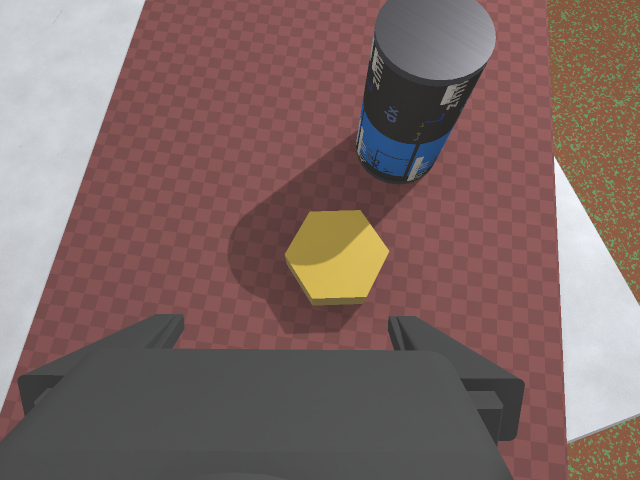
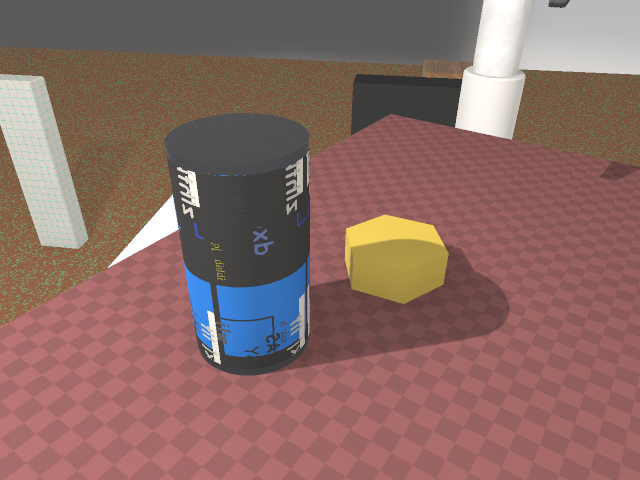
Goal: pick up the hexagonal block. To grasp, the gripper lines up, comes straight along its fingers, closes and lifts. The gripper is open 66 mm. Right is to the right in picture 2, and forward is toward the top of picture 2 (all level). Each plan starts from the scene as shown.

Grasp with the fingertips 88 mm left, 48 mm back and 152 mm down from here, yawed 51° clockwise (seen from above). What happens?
It slips out of the fingers as they lift.

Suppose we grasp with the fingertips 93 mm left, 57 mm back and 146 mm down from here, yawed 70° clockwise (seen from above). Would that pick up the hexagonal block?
No
